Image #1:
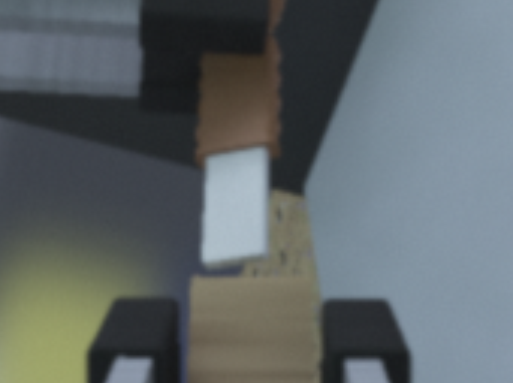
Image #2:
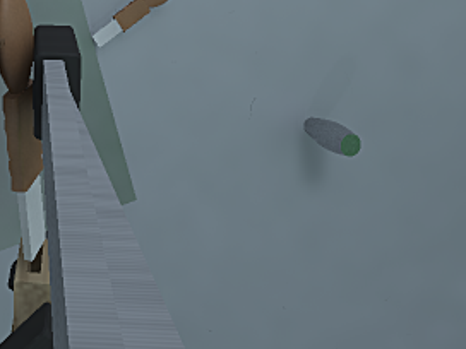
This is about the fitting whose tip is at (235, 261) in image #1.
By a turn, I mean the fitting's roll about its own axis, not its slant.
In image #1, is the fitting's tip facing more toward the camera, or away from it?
toward
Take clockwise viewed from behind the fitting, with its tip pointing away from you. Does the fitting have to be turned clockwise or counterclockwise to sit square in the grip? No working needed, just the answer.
counterclockwise
